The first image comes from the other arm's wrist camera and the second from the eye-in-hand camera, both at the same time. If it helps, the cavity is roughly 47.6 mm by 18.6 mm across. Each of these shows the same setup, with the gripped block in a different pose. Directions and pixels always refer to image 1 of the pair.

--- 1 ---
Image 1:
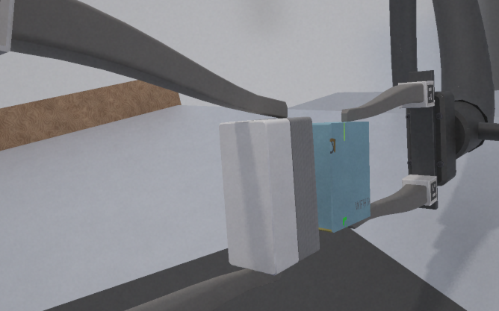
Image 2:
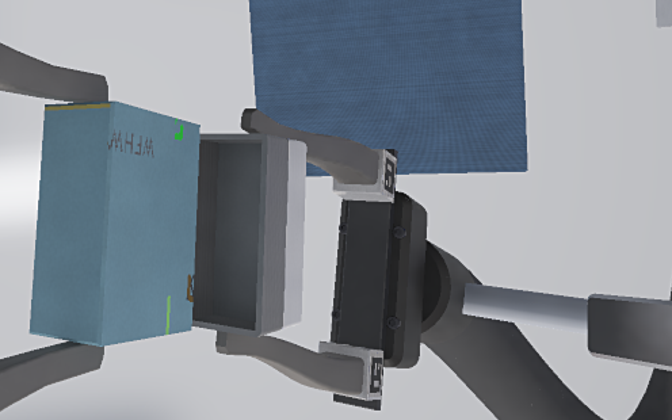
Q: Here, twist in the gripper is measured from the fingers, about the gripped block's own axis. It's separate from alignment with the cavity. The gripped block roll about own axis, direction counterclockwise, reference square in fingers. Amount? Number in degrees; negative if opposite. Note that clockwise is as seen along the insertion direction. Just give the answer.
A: 0
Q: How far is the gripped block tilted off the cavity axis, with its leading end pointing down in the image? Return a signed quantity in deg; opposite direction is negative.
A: -2
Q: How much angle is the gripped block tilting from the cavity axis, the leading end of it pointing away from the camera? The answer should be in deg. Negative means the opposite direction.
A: 0
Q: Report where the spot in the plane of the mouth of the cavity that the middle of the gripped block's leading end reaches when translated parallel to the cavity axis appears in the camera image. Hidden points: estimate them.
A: x=282, y=186

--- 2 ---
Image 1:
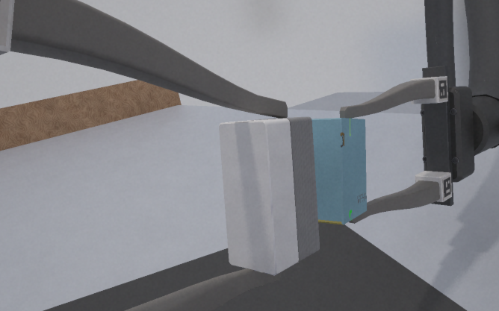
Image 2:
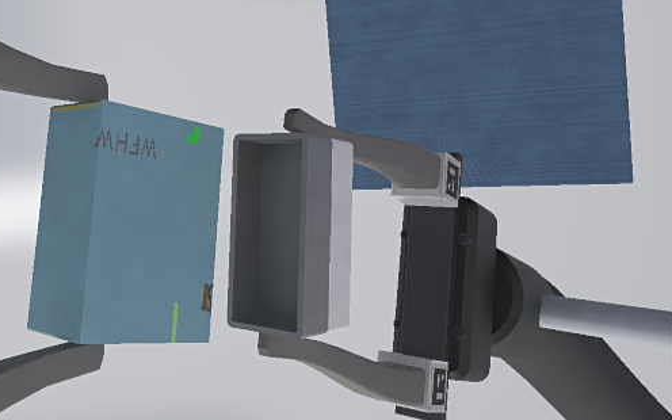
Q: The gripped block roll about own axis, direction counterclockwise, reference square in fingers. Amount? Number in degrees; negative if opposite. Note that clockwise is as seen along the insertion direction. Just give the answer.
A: 1
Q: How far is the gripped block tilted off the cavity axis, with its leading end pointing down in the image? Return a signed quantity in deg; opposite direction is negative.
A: -1
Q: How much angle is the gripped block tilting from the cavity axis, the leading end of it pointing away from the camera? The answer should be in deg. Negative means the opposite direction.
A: -10
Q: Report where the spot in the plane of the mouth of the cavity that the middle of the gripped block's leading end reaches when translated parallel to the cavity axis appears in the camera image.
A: x=285, y=182

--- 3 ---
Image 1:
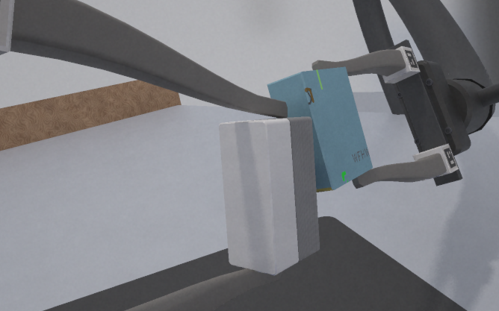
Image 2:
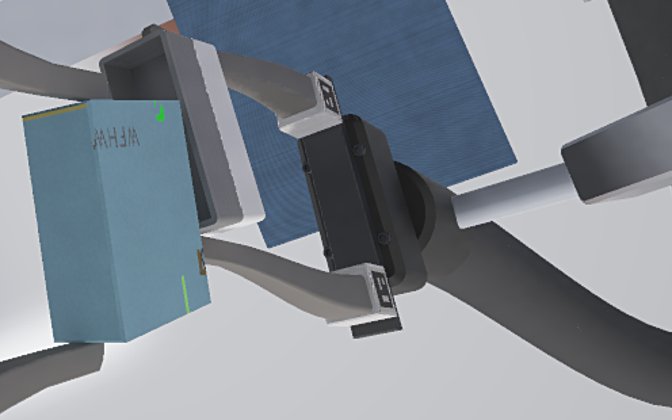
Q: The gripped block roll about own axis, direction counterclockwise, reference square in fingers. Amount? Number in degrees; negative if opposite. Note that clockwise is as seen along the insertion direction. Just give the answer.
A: 8
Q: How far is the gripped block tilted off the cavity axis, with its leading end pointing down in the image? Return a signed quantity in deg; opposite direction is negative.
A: 5
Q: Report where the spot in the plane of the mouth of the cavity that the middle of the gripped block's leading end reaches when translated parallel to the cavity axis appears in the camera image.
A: x=290, y=137
